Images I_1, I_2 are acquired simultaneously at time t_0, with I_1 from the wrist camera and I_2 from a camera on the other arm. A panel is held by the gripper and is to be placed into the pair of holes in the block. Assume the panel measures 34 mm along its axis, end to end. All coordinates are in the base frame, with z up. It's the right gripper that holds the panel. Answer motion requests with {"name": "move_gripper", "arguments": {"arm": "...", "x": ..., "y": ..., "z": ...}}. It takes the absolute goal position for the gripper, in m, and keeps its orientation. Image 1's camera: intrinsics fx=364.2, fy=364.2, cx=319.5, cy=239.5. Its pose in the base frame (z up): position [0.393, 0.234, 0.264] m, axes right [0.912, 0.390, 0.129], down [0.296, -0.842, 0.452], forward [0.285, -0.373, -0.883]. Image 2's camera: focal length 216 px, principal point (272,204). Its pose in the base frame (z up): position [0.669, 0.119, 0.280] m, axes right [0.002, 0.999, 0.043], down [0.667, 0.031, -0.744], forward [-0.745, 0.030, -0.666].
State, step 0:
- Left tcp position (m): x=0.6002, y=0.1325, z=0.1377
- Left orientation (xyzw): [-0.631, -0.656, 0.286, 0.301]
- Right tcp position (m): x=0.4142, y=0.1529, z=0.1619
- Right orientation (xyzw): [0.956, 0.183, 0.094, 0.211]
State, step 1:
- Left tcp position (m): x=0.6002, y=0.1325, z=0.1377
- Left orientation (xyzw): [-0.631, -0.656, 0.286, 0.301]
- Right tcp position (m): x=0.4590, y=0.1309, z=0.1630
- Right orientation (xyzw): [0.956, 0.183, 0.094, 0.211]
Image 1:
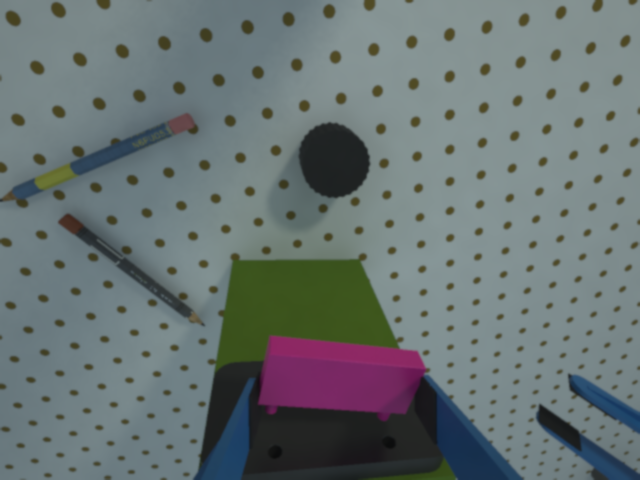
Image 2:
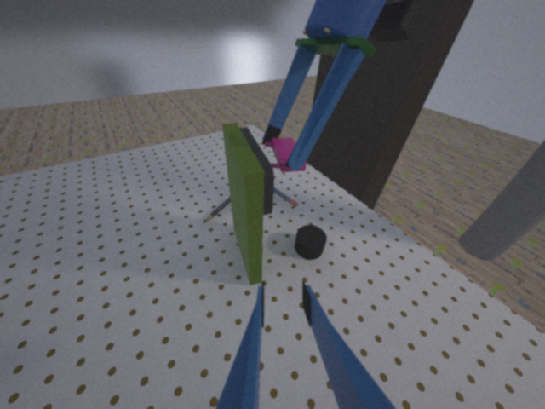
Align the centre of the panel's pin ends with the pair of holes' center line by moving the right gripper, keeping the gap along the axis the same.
{"name": "move_gripper", "arguments": {"arm": "right", "x": 0.4611, "y": 0.1316, "z": 0.1693}}
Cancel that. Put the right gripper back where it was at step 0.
{"name": "move_gripper", "arguments": {"arm": "right", "x": 0.4142, "y": 0.1529, "z": 0.1619}}
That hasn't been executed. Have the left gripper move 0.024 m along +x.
{"name": "move_gripper", "arguments": {"arm": "left", "x": 0.6242, "y": 0.1325, "z": 0.1377}}
